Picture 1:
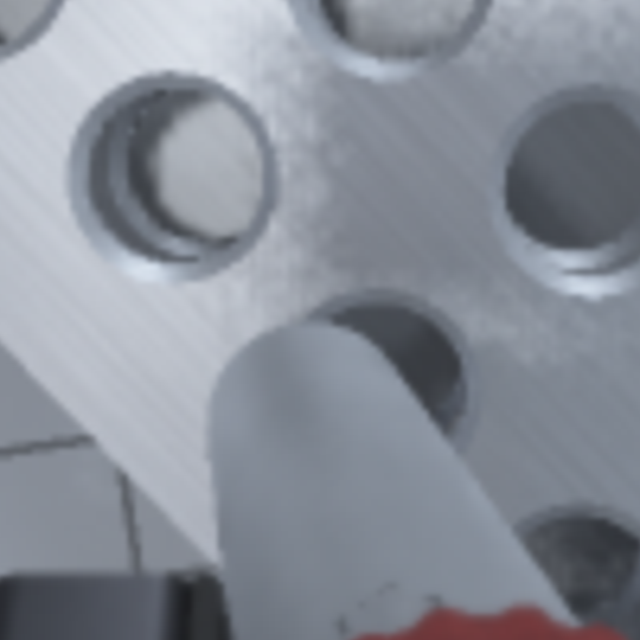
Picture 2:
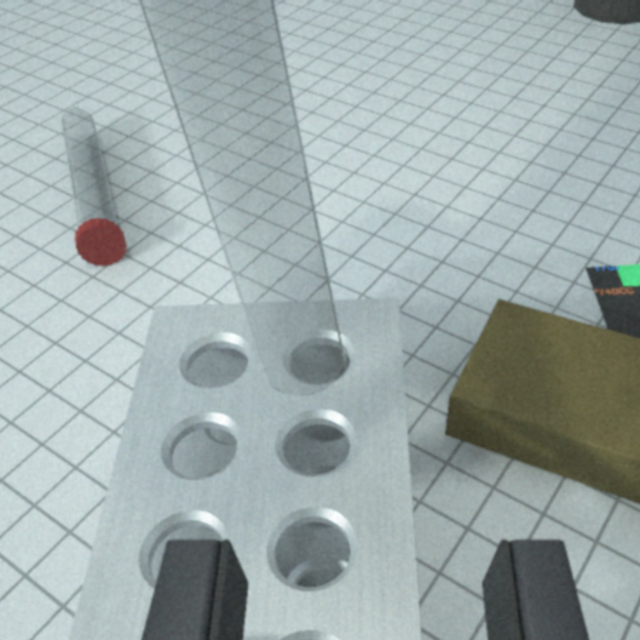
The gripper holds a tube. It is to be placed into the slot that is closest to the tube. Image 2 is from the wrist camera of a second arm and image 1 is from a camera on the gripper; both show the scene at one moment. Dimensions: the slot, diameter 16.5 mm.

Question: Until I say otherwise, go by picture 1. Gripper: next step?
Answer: Swing the tube's tail end 7° left, pivoting on its tip. Shift the tube 4.5 mm right and 2.8 mm down in the image. Then slide it straight in.
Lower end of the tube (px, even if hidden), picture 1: [307, 420]
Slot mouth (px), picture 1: [377, 393]
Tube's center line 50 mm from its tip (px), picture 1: [362, 564]
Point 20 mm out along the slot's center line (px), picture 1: [370, 430]
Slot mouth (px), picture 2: [315, 441]
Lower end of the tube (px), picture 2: [306, 369]
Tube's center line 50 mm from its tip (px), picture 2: [235, 104]
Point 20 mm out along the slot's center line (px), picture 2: [307, 388]
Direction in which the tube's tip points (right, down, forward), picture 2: [0.12, 0.65, 0.75]
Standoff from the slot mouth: 32.3 mm
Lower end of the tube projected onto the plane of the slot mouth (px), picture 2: [321, 459]
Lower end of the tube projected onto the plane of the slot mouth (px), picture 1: [328, 363]
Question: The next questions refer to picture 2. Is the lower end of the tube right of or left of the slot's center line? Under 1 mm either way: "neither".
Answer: neither
